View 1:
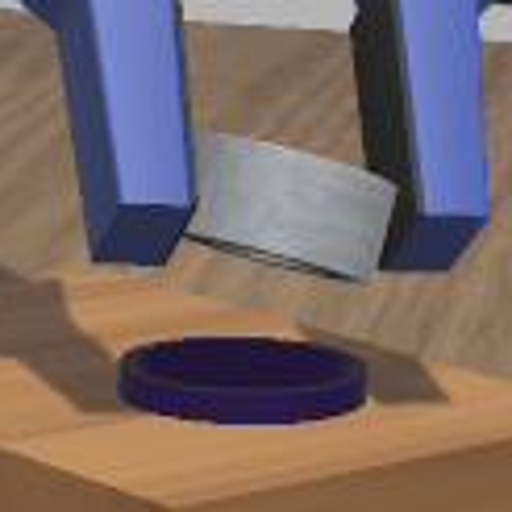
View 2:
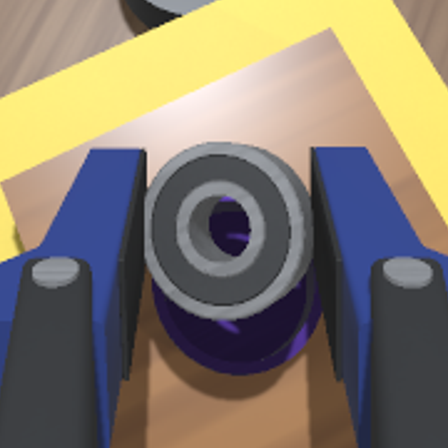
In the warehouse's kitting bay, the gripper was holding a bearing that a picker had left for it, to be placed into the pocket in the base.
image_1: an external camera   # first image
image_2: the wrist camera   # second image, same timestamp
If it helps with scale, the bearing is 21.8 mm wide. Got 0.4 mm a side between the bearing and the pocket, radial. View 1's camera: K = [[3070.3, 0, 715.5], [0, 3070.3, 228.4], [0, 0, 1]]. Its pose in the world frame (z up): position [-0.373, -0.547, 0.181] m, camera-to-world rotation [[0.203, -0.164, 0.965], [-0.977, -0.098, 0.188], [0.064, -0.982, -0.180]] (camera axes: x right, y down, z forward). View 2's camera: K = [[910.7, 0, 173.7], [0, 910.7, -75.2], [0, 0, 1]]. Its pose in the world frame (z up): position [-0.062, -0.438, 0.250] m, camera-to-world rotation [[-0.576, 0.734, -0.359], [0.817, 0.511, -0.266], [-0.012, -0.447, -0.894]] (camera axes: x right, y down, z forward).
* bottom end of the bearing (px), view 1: (268, 258)
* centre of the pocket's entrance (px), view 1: (244, 363)
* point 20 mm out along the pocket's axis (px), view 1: (251, 174)
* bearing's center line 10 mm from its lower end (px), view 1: (293, 163)
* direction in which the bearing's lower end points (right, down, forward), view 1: [-0.25, 0.96, -0.11]
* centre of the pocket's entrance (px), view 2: (238, 278)
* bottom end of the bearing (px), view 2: (237, 224)
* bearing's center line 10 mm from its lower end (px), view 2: (219, 228)
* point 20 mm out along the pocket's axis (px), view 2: (246, 262)
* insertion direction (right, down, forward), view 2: [0.01, 0.45, 0.89]
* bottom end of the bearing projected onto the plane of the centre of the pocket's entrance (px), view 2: (233, 237)
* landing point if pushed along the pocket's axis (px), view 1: (263, 376)

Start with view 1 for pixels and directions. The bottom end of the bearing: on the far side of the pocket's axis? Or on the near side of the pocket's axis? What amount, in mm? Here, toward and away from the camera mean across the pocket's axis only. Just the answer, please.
5 mm to the near side

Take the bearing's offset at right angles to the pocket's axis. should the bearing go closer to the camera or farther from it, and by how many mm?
farther from the camera, 5 mm

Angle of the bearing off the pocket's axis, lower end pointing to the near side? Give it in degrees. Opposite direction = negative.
15

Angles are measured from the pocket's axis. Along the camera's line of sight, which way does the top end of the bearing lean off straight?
Away from the camera

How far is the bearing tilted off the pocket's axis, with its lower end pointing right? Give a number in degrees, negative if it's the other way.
-13

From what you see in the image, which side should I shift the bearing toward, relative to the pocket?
The left

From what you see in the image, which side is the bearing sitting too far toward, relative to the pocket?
The right
